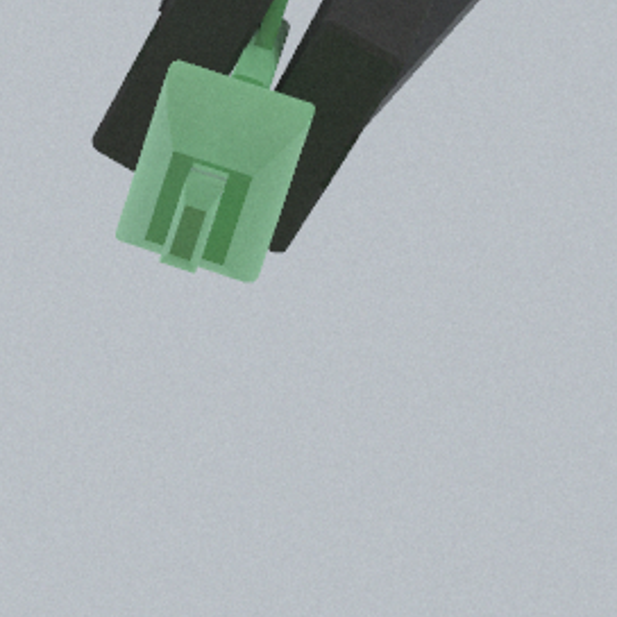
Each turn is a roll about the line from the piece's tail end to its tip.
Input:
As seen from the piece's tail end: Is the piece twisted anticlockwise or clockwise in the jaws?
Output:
Clockwise
